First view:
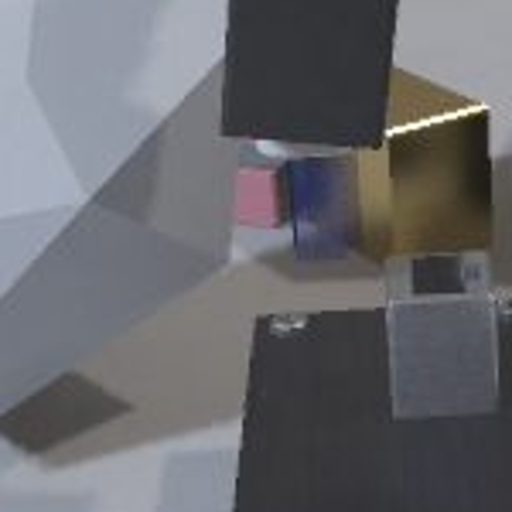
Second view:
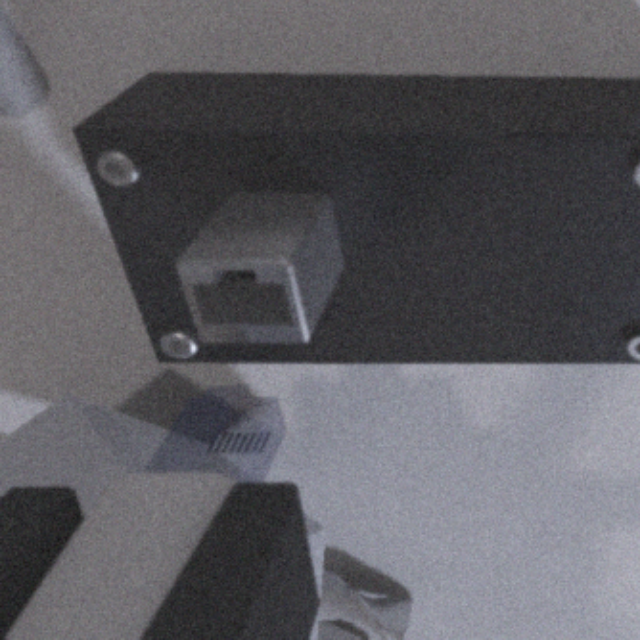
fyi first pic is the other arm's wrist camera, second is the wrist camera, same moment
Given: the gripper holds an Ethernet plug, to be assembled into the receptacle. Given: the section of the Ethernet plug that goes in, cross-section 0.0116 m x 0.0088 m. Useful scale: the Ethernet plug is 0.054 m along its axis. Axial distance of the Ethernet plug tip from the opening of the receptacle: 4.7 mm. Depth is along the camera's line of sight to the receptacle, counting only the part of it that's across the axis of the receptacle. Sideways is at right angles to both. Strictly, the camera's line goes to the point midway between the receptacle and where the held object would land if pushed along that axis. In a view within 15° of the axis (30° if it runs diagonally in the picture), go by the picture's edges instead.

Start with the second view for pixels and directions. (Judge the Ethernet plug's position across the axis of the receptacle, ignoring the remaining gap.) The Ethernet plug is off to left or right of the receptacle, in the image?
Right

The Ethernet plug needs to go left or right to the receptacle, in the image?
Left
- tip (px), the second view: [239, 412]

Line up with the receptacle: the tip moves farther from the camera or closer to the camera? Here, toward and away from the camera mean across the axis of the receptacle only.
closer
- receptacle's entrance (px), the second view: [243, 304]
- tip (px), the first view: [321, 243]
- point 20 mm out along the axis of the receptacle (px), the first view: [430, 131]
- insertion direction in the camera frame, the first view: [0.04, 0.90, 0.43]

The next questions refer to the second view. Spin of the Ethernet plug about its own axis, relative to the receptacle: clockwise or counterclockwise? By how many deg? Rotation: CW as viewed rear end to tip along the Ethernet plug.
1 degree counterclockwise
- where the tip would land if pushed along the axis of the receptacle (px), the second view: [253, 387]
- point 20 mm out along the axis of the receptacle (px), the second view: [169, 421]
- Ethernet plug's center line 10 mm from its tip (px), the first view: [315, 172]
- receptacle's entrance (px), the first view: [438, 275]
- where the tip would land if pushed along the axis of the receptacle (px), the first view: [324, 276]
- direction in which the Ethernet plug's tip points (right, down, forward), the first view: [0.04, 0.90, 0.42]
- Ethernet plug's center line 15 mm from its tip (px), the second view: [188, 508]
